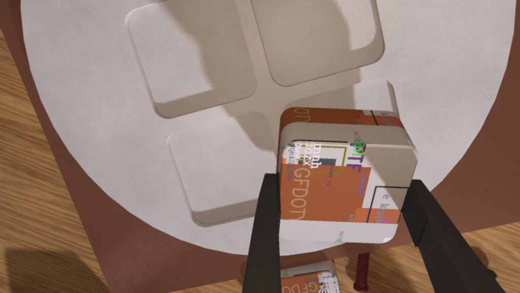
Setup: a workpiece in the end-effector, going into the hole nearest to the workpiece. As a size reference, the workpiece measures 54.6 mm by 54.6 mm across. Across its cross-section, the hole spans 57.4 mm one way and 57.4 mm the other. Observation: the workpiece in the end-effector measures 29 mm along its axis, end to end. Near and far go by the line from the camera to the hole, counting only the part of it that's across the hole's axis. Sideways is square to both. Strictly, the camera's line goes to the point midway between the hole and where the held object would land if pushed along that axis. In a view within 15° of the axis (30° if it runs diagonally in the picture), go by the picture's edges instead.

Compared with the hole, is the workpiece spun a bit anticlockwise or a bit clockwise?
clockwise
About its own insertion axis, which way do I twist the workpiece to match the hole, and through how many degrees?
Counterclockwise, through 19 degrees.
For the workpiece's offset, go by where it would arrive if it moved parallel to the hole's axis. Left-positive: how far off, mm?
9 mm
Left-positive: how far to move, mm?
-9 mm
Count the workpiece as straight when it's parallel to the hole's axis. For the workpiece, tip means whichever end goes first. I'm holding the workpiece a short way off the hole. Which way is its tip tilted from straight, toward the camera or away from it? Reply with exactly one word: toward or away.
toward
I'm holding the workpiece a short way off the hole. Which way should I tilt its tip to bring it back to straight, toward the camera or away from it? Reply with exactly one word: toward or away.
away
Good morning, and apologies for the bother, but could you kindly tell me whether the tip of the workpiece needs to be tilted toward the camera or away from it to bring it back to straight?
Away
